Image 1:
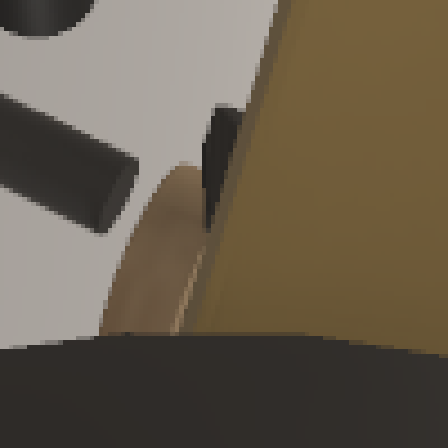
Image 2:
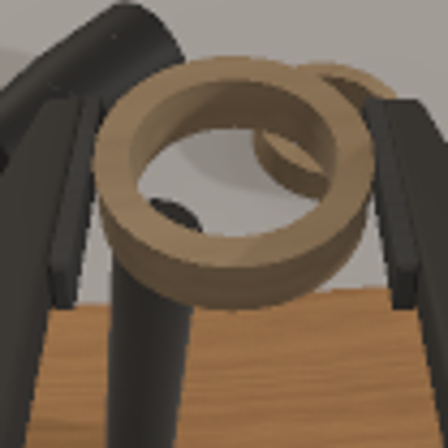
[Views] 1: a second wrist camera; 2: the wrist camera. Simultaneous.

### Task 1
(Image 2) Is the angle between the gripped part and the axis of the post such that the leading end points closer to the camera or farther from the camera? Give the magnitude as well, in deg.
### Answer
Farther, 0.5°
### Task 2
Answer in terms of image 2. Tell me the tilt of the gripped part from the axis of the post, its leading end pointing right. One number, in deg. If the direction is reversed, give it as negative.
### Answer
5.9
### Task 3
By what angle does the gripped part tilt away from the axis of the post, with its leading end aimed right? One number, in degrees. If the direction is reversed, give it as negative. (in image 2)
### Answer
5.9
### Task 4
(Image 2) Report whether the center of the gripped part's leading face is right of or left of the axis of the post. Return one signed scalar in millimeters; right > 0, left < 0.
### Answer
8.2
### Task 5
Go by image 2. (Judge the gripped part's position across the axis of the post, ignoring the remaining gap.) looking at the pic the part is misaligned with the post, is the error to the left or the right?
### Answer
to the right
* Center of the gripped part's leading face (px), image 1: (144, 277)
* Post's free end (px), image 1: (119, 197)
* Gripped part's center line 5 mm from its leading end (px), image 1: (181, 291)
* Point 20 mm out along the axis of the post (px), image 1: (266, 267)
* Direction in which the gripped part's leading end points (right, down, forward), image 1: [-0.93, -0.31, 0.21]
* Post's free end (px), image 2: (157, 234)
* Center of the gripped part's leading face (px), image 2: (233, 201)
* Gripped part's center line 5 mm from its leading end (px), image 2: (233, 172)
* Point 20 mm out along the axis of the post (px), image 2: (168, 116)
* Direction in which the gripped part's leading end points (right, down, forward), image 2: [0.00, 0.71, 0.71]
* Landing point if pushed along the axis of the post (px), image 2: (227, 237)
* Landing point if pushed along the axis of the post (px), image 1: (97, 254)
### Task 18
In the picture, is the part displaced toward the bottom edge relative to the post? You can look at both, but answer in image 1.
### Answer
Yes
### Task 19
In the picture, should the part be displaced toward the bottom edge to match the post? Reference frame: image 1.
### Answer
No
